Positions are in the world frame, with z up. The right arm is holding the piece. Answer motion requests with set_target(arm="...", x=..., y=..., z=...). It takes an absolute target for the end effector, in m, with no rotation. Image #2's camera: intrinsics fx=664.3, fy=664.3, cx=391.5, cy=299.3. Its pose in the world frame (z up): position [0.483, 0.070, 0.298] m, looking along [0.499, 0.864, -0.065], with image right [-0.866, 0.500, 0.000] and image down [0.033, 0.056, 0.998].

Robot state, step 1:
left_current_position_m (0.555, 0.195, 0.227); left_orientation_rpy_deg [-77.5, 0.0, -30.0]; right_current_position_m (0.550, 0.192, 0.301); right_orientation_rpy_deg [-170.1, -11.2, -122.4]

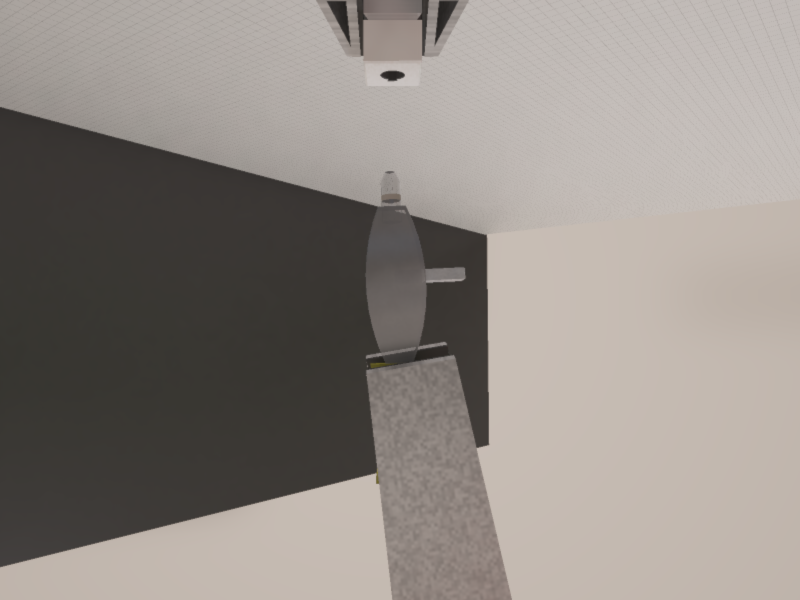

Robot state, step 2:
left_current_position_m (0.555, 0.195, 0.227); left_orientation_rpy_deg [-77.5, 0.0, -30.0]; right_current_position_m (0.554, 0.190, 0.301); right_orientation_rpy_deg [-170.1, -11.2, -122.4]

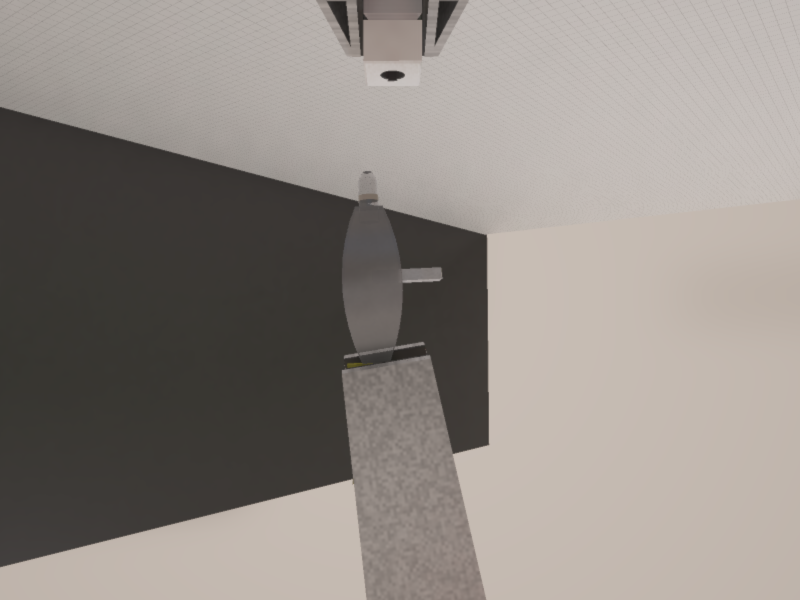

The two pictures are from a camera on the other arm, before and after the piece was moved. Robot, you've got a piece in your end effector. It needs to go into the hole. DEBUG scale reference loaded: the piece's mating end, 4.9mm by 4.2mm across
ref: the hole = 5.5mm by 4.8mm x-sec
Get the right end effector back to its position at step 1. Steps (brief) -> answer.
Now at (0.554, 0.190, 0.301)
Move by (-0.004, 0.002, 0.000)
x: 0.554 - 0.004 = 0.550
y: 0.190 + 0.002 = 0.192
z: 0.301 + 0.000 = 0.301
Answer: set_target(arm="right", x=0.550, y=0.192, z=0.301)

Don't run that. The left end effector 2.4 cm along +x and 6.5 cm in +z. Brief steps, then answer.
Now at (0.555, 0.195, 0.227)
Move by (0.024, 0.000, 0.065)
x: 0.555 + 0.024 = 0.579
y: 0.195 + 0.000 = 0.195
z: 0.227 + 0.065 = 0.292
Answer: set_target(arm="left", x=0.579, y=0.195, z=0.292)

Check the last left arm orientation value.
[-77.5, 0.0, -30.0]
